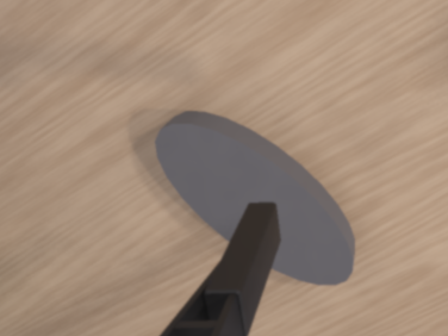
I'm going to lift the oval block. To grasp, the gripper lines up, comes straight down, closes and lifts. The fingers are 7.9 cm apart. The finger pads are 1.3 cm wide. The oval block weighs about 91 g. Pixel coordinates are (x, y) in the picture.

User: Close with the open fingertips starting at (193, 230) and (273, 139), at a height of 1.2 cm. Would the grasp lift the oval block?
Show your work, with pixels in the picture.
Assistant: Way in: clear.
The fingers overlap it by 0.5 cm from their tips.
Width at the pads: 5.7 cm
Once gripped, the pads press on it about 5° from head-on.
Weight: about 91 g
Center of mass: (263, 201), 2.0 cm horizontally from the middle of where it's gripped
The pads can hold that.
Answer: Yes.
